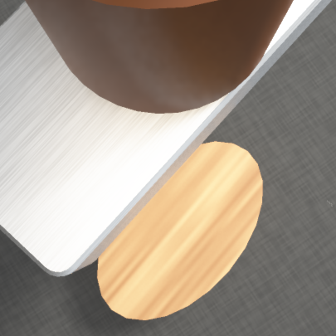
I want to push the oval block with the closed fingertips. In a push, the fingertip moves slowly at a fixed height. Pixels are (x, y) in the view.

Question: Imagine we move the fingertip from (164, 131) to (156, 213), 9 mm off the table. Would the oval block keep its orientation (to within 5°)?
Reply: No.
